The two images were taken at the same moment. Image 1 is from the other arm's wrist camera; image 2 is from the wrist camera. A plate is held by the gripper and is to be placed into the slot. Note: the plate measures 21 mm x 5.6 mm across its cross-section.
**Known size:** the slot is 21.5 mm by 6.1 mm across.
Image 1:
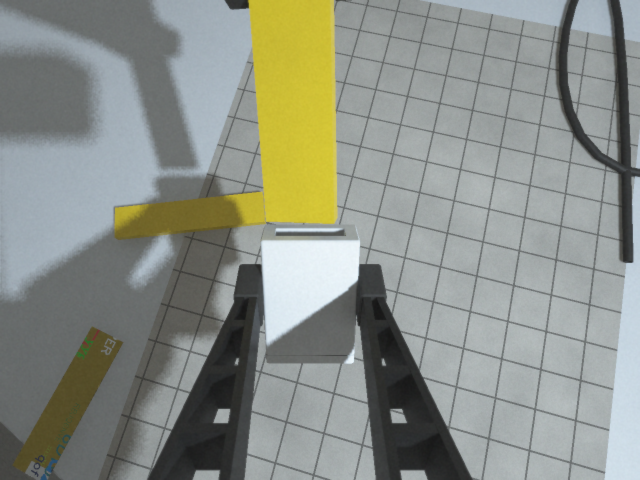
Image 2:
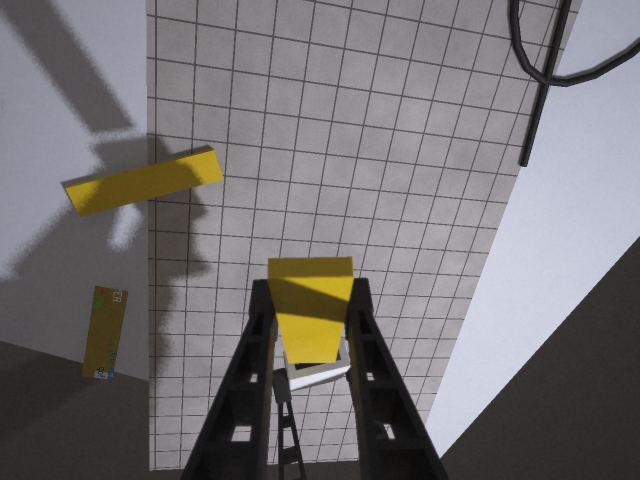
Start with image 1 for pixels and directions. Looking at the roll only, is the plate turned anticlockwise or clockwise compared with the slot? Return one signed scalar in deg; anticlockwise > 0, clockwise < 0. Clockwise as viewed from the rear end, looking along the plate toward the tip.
-13

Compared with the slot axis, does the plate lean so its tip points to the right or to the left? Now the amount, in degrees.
2° right

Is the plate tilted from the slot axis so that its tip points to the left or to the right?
right

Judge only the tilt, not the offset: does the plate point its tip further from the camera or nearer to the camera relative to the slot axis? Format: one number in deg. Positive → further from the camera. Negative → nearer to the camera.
-3

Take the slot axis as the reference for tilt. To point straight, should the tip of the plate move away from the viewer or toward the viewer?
away

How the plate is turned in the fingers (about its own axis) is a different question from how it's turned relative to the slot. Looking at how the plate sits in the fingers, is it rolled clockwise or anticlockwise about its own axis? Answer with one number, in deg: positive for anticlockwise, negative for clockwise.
0

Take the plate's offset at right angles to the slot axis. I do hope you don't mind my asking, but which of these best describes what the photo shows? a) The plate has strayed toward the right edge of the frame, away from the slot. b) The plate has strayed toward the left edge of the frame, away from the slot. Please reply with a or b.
b

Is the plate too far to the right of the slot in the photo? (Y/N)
N

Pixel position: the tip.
(301, 220)

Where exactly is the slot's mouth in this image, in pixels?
(310, 232)

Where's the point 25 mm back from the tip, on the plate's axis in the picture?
(297, 136)

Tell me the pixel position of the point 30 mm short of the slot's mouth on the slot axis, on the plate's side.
(310, 132)

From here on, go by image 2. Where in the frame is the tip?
(311, 356)

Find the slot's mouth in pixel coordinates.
(317, 358)

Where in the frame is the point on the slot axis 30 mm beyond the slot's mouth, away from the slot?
(321, 344)

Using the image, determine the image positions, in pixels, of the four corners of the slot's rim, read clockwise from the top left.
(292, 357), (337, 346), (341, 359), (295, 370)

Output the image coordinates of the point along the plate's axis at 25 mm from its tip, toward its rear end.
(311, 343)

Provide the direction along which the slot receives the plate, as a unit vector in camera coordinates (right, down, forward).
[-0.04, 0.43, 0.90]

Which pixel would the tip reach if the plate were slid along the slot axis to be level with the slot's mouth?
(311, 358)

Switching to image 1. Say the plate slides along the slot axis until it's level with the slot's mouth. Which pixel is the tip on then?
(301, 231)
